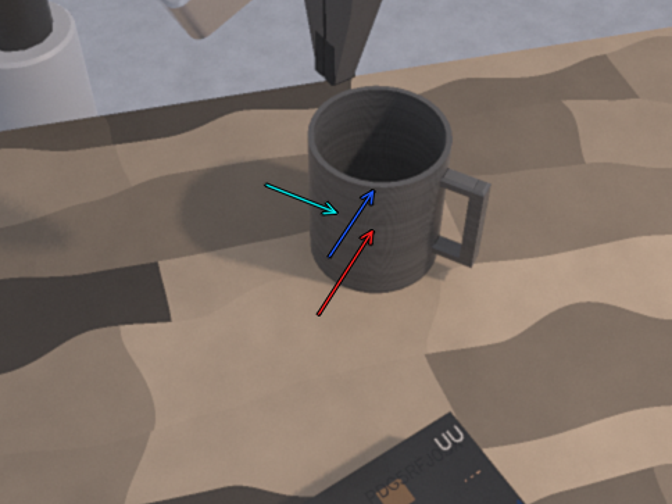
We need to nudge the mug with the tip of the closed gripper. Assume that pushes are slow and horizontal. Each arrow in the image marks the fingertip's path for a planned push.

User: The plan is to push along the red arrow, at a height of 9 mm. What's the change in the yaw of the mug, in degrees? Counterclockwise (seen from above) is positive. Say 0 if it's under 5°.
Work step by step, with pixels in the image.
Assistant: The push goes from (318, 314) to (371, 231).
In the image, it goes mostly up.
The center of mass is at (384, 202). Projected to the push's height, it's at (382, 236).
The push's line passes left of the center of mass.
Pushing up, left of the center of mass, turns it clockwise.
Answer: -39
